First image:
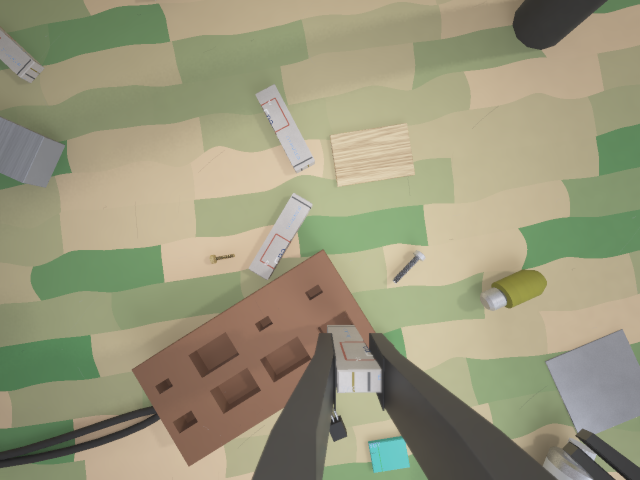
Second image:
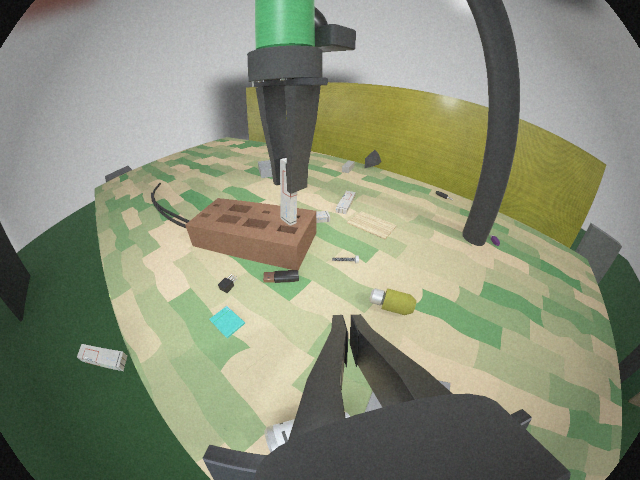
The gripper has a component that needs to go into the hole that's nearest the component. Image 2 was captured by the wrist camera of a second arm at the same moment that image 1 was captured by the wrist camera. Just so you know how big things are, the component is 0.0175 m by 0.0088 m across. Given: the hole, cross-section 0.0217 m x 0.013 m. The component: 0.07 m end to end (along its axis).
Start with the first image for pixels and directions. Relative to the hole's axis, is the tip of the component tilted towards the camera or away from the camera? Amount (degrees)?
Away, 1 degree

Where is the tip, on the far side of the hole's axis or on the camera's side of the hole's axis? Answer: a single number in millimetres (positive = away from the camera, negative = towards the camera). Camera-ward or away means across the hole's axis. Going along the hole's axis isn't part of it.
-0.4

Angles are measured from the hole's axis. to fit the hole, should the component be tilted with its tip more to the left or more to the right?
right

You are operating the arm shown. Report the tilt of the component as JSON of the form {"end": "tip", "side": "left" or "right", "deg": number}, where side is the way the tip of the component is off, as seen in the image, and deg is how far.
{"end": "tip", "side": "left", "deg": 3}

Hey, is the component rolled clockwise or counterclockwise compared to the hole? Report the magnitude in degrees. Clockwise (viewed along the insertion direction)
Clockwise, 32 degrees

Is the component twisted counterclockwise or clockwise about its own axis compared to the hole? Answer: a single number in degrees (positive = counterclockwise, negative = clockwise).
-32

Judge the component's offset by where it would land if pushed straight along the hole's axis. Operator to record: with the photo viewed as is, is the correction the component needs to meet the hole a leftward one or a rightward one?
Leftward

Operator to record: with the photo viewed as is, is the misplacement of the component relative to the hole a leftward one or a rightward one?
Rightward
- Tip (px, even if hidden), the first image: [340, 331]
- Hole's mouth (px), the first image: [336, 328]
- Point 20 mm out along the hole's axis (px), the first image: [337, 337]
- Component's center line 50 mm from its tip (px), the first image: [352, 361]
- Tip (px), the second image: [288, 221]
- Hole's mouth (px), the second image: [287, 228]
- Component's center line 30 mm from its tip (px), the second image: [288, 197]
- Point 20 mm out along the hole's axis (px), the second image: [286, 213]
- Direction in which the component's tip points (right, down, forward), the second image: [-0.08, 0.79, 0.61]
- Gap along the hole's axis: 10.8 mm
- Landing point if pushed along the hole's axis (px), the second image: [289, 229]
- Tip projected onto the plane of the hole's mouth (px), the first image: [339, 326]
